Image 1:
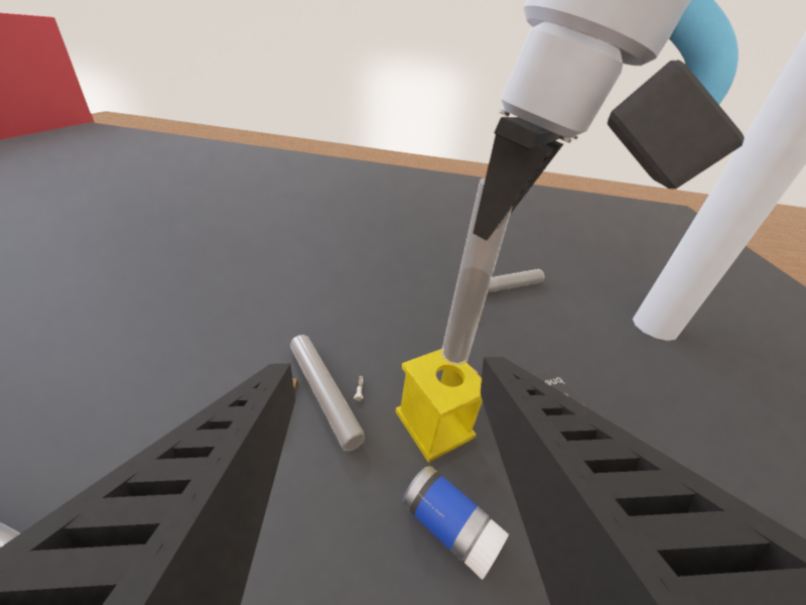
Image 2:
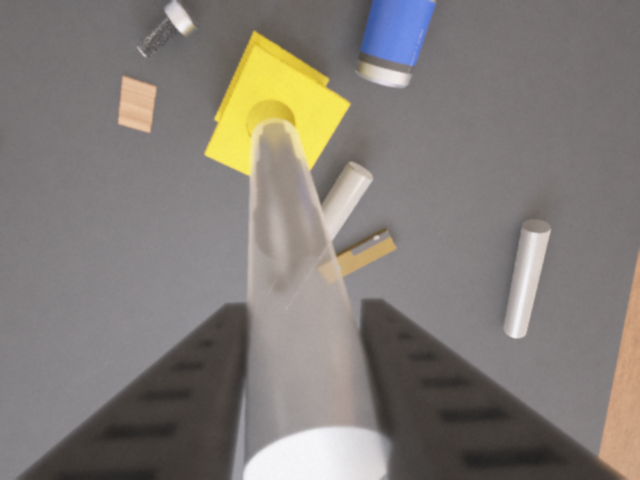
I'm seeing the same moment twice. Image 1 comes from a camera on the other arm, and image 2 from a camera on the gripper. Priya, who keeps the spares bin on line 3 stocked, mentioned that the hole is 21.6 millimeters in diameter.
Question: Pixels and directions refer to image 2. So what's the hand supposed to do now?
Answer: It's lined up and straight, so push it straight in.
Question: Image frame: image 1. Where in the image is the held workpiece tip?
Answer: [454, 356]
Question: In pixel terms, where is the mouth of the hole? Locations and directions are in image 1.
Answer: [450, 375]
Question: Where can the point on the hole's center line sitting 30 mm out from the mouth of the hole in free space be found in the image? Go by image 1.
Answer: [458, 345]
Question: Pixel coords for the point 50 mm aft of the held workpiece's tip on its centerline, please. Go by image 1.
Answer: [469, 297]
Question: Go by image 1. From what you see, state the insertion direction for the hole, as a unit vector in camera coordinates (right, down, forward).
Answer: [-0.10, 0.80, 0.59]
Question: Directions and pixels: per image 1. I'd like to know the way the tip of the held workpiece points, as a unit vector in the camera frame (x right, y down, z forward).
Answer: [-0.10, 0.80, 0.59]
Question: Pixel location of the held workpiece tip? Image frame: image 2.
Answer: [275, 141]
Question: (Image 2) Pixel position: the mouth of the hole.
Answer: [271, 125]
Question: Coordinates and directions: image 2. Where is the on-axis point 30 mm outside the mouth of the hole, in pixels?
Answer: [274, 149]
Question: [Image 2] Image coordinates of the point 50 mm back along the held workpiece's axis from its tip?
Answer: [284, 202]
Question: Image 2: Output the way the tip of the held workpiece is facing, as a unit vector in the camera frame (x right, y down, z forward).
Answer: [-0.15, -0.56, 0.82]
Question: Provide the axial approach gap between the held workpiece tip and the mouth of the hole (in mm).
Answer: 20.1 mm
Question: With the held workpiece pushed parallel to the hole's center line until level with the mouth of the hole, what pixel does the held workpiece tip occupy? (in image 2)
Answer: [273, 126]
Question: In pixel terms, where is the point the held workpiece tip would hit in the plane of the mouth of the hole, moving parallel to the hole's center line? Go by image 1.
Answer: [449, 375]
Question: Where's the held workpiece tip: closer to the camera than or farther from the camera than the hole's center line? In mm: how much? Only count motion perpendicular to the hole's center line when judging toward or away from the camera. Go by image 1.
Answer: Closer, 0.6 mm
